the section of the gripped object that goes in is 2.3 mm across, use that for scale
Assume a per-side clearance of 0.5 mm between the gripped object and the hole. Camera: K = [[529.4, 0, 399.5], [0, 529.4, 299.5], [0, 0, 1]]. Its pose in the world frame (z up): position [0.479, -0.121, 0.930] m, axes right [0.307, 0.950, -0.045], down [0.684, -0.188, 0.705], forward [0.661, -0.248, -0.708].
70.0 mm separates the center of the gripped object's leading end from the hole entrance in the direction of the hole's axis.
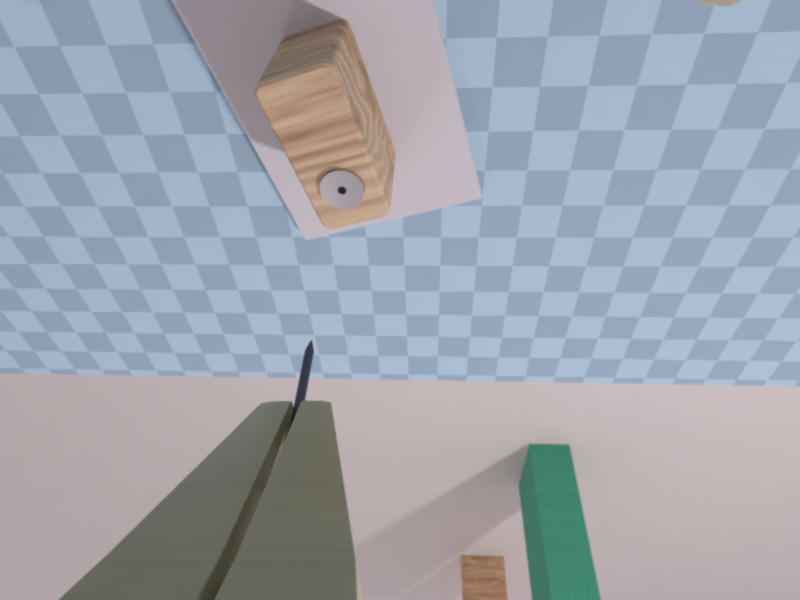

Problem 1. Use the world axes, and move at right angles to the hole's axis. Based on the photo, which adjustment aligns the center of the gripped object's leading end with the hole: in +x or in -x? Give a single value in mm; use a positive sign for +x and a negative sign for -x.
+1.6

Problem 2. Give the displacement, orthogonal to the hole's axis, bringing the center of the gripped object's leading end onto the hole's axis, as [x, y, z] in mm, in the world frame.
[1.6, -1.7, 0.0]

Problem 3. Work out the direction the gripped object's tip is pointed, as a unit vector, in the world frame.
[-0.02, -0.01, -1.00]

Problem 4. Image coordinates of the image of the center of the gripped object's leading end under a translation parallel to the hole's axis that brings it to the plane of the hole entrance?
[344, 185]

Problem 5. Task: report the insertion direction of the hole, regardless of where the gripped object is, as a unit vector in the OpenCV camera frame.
[0.05, -0.70, 0.71]

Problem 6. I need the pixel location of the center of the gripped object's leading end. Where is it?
[311, 340]

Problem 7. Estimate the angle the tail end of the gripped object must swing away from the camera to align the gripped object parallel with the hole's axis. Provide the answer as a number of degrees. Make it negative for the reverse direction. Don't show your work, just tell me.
-0.8

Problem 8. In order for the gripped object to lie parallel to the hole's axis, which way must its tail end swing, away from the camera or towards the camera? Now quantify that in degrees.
towards, 0.8°

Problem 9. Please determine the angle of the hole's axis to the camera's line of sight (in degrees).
34.2°

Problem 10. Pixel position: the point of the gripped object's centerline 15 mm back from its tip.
[301, 390]

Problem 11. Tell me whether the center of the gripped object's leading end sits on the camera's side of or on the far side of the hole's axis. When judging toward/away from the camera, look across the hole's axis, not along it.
camera's side

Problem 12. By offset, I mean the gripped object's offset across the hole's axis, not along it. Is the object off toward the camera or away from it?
toward

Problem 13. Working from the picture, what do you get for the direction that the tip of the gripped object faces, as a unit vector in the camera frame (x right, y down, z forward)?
[0.03, -0.72, 0.70]

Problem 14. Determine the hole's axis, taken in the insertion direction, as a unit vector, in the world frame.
[0.00, 0.00, -1.00]

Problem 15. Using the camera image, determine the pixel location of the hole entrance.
[342, 190]

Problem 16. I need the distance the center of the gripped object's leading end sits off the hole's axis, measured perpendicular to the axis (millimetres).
2.4 mm
